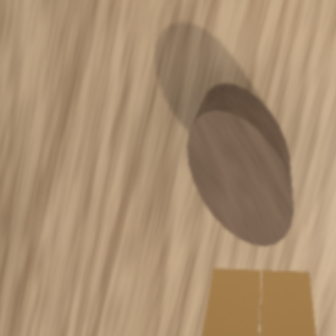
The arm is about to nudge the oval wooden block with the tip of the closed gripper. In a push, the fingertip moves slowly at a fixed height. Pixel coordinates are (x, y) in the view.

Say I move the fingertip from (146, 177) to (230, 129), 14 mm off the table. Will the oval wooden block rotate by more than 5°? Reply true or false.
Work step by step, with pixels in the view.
In the view, it goes mostly right.
The center of mass is at (243, 159). Projected to the push's height, it's at (244, 152).
The push's line passes above the center of mass.
Pushing right, above the center of mass, turns it clockwise.
Answer: true
